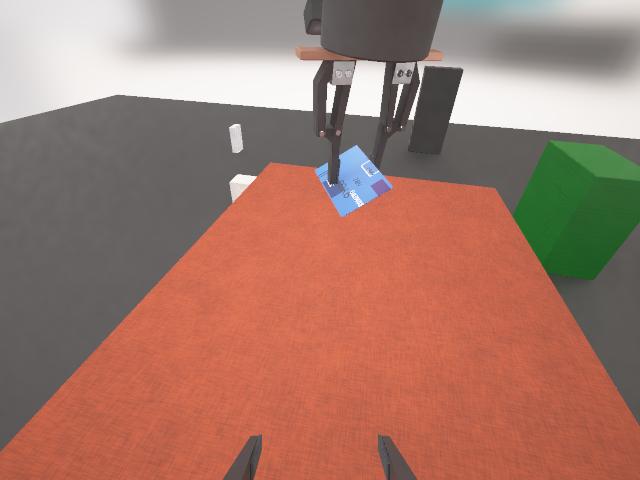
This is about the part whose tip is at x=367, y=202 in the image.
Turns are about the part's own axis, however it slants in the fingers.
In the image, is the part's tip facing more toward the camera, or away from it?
Toward

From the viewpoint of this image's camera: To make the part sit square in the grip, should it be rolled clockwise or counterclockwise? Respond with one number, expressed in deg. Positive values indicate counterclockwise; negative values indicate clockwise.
-29.5

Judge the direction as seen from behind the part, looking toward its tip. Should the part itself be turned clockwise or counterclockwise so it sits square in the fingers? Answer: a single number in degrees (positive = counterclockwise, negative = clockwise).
29.5

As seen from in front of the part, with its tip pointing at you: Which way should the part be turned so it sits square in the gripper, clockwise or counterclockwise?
Clockwise
